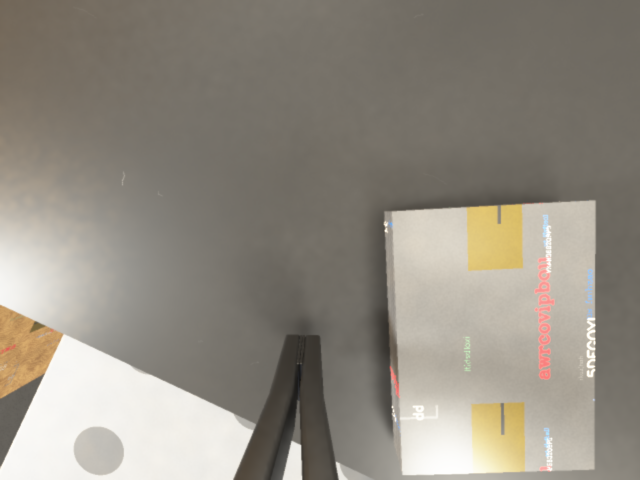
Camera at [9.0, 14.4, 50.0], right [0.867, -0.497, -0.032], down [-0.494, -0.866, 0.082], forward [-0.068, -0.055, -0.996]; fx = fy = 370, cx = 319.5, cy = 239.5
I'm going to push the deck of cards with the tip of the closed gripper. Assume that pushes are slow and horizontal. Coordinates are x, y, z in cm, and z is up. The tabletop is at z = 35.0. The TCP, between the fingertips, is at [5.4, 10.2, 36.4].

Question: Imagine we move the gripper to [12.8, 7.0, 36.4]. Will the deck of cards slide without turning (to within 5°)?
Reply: Yes
